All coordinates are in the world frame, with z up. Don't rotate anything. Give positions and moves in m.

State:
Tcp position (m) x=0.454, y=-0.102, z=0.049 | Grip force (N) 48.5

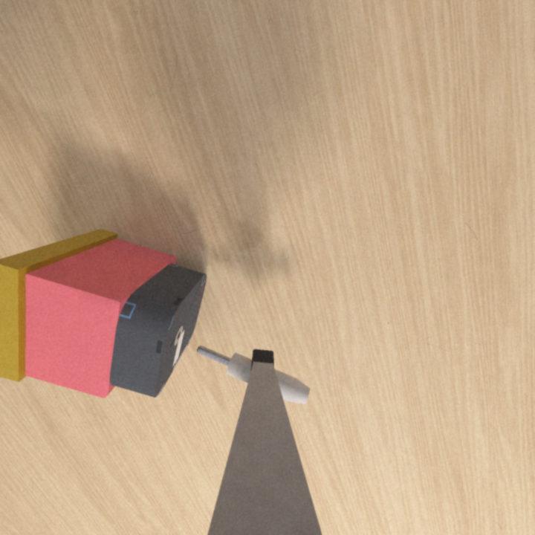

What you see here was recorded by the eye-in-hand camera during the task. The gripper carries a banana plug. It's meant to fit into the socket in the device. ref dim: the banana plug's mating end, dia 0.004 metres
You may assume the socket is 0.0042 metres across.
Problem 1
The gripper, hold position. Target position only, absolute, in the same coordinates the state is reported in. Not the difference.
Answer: x=0.454, y=-0.102, z=0.049
